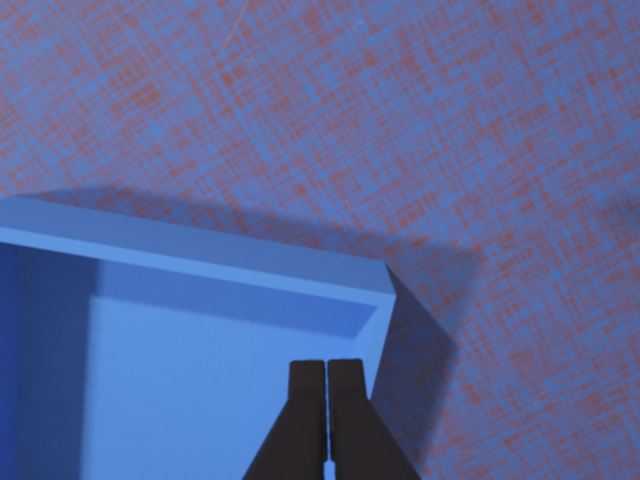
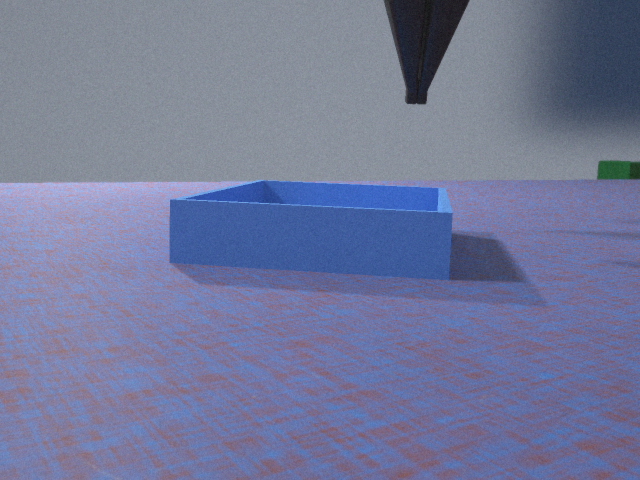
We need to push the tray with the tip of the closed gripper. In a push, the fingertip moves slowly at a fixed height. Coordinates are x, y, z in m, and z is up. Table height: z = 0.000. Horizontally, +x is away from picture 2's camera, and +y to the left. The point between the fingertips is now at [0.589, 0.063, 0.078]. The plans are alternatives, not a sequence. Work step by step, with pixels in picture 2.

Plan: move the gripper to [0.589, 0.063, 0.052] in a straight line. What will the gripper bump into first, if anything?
Path of the gripper's tip: [415, 103] to [413, 145]
Height above the table: 0.078 m to 0.052 m
Nothing is in the way.
Answer: Nothing

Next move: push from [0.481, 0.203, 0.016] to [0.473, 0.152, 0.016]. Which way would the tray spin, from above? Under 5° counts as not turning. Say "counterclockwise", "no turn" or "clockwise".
Center of mass: [331, 229]
Path: [143, 214] to [249, 219]
Looking along the push, its line passes 0.047 m right of the center of mass.
Pushing on the right turns it counterclockwise.
Answer: counterclockwise

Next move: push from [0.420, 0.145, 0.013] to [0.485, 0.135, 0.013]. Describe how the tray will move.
Center of mass: [331, 229]
Path: [253, 245] to [288, 225]
Looking along the push, its line passes 0.017 m left of the center of mass.
Pushing on the left turns it clockwise.
Answer: It slides, and turns clockwise by about 5° (seen from above).

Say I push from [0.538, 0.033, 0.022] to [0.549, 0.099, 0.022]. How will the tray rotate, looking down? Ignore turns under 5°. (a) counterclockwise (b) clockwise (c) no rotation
Center of mass: [331, 229]
Path: [477, 202] to [357, 197]
Looking along the push, its line passes 0.037 m right of the center of mass.
Pushing on the right turns it counterclockwise.
Answer: a

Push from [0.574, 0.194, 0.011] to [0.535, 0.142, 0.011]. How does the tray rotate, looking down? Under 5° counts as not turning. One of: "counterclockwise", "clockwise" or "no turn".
Center of mass: [331, 229]
Path: [197, 207] to [280, 217]
Looking along the push, its line passes 0.001 m right of the center of mass.
That leaves almost no lever to turn it.
Answer: no turn

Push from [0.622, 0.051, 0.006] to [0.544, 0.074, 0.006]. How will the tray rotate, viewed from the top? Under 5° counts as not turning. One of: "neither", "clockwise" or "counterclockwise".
Center of mass: [331, 229]
Path: [422, 214] to [400, 228]
Looking along the push, its line passes 0.029 m left of the center of mass.
Pushing on the left turns it clockwise.
Answer: clockwise
